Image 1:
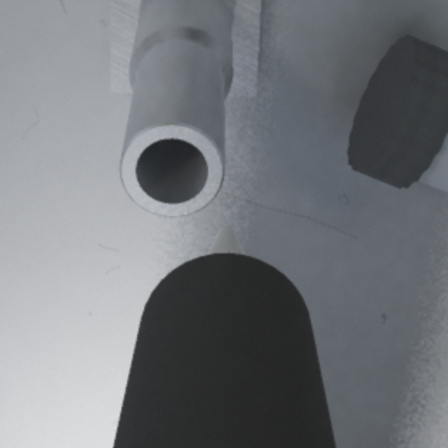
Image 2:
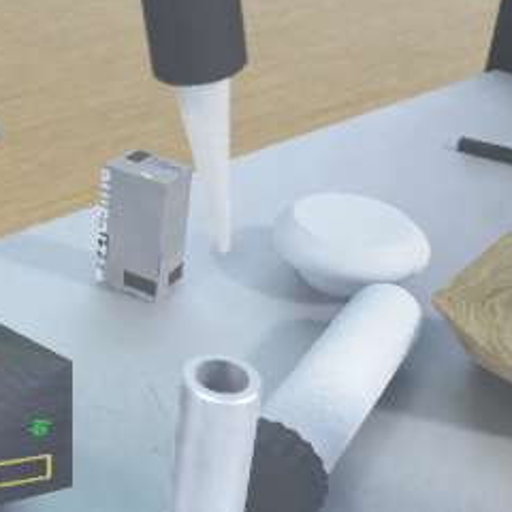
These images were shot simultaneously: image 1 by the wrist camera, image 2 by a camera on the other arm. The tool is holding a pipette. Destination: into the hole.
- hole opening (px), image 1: [171, 171]
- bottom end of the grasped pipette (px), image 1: [226, 233]
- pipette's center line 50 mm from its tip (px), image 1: [225, 371]
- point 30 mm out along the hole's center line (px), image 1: [163, 265]
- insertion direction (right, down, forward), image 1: [0.00, -0.37, 0.93]
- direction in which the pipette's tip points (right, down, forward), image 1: [0.01, -0.16, 0.99]
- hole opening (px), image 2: [221, 376]
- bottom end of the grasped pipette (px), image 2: [224, 249]
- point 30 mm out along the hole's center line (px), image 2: [237, 252]
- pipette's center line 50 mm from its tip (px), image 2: [193, 18]
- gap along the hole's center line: 25 mm
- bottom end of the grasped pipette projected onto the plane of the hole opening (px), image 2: [212, 351]
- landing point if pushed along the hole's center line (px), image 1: [225, 157]

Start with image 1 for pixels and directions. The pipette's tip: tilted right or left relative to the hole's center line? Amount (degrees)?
right, 1°

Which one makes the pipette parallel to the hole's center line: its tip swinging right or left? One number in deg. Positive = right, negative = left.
-1

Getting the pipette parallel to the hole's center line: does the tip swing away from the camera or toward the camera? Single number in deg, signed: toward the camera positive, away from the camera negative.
13

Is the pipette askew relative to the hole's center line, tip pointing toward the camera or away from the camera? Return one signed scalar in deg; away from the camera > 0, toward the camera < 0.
13

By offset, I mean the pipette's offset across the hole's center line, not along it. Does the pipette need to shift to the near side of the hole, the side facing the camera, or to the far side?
far

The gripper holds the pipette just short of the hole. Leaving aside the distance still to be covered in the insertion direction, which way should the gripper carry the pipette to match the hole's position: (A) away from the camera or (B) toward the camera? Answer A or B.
A

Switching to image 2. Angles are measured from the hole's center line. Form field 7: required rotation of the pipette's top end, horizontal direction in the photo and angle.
Right, 13°
